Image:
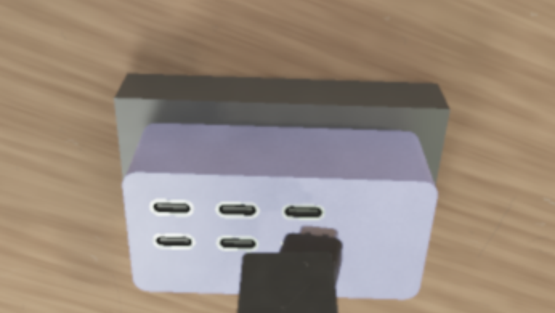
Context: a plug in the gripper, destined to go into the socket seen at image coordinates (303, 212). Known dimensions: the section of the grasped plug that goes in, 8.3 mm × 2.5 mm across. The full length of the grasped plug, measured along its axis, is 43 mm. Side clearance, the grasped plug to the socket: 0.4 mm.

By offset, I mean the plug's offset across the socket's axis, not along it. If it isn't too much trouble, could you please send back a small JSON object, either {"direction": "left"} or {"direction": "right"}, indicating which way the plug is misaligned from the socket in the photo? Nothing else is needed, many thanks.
{"direction": "right"}
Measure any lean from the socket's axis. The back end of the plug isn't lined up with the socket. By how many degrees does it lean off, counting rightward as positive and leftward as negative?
-11.9°
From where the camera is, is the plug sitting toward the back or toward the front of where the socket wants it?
front
